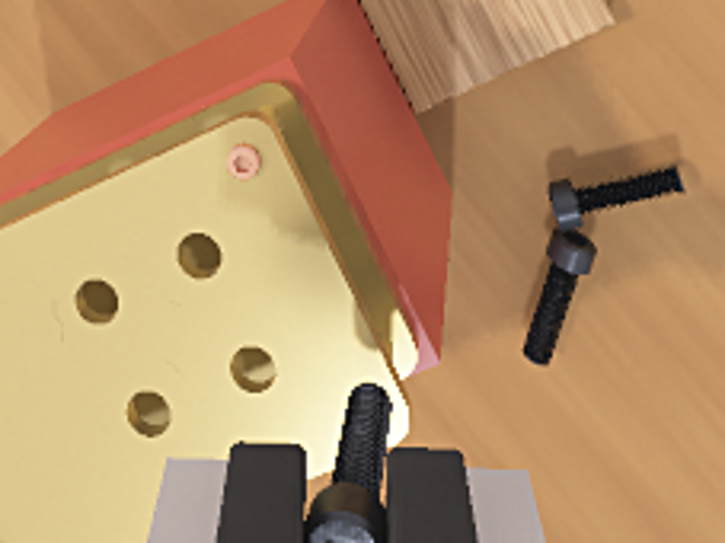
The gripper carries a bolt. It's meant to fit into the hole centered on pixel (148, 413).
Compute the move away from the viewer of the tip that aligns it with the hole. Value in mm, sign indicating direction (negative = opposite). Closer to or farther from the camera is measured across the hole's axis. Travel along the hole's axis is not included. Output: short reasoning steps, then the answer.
Tip at [370, 403], hole at [148, 413]
Gap along the axis ≈ 6.4 mm
Pushed straight in, it lands at [375, 373]
Its miss has a component of 132.4 px toward the viewer
Scale that way ≈ 6.98 px/mm
Offset = 132.4 / 6.98 = 19.0 mm
Answer: 19.0

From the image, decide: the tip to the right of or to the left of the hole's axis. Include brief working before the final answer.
Tip at [370, 403], hole at [148, 413]
Gap along the axis ≈ 6.4 mm
Pushed straight in, it lands at [375, 373]
Its miss has a component of 201.6 px to the right
Scale that way ≈ 7.32 px/mm
Offset = 201.6 / 7.32 = 27.5 mm
Answer: right

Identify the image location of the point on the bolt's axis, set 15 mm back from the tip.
[355, 486]

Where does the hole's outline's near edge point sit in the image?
[156, 392]

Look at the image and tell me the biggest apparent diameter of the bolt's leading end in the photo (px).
47

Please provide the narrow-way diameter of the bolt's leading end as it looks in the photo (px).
42

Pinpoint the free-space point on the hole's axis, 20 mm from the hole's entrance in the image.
[94, 520]

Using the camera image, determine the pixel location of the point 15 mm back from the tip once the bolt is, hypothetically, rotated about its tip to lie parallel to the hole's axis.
[355, 486]

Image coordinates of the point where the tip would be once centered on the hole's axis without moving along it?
[133, 444]
